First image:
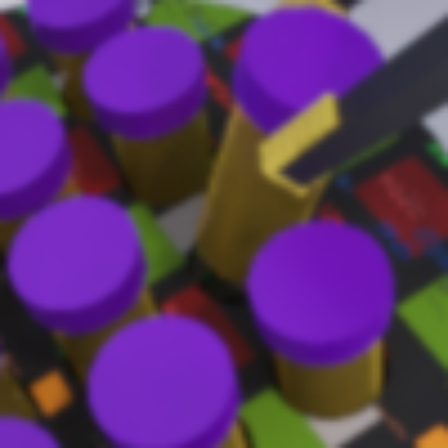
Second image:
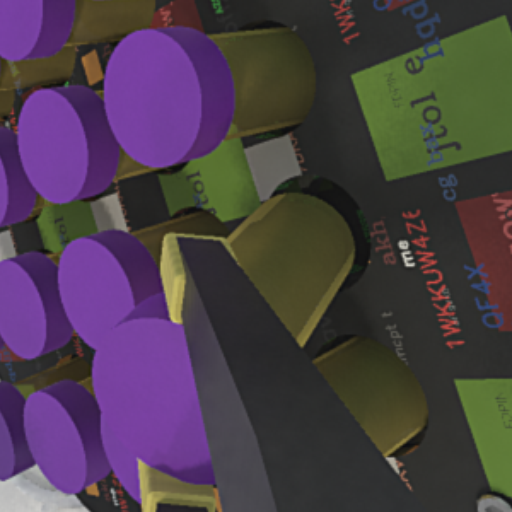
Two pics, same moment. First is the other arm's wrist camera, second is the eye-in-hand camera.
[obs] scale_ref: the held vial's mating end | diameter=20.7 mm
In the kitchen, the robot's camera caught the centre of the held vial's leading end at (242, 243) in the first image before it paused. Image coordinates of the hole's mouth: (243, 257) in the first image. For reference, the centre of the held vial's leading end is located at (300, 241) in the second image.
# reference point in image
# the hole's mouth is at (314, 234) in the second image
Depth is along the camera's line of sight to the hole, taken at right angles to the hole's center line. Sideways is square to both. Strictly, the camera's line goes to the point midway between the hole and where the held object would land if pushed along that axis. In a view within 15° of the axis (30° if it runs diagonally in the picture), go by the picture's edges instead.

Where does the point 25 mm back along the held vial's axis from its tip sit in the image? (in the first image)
(269, 175)

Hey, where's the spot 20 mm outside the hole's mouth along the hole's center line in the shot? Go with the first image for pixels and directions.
(231, 203)

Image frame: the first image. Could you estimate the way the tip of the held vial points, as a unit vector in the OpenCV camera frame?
[-0.33, 0.40, 0.86]

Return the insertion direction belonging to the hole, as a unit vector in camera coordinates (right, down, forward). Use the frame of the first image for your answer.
[-0.01, 0.42, 0.91]

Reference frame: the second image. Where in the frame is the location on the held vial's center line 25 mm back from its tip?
(257, 295)

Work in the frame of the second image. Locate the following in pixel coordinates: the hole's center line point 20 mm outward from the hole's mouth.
(251, 258)

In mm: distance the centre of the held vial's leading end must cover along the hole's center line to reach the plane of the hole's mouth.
5.2 mm

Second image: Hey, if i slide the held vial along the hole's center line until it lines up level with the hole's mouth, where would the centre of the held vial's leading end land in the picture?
(316, 235)

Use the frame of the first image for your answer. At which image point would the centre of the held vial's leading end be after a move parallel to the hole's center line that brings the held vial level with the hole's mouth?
(245, 257)

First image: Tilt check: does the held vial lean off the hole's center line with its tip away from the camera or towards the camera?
Away

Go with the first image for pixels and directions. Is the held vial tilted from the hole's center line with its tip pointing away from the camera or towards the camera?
Away

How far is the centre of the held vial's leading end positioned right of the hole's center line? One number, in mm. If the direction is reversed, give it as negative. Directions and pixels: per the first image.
0.5

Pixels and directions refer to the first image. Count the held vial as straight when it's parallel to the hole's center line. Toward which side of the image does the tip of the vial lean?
Left
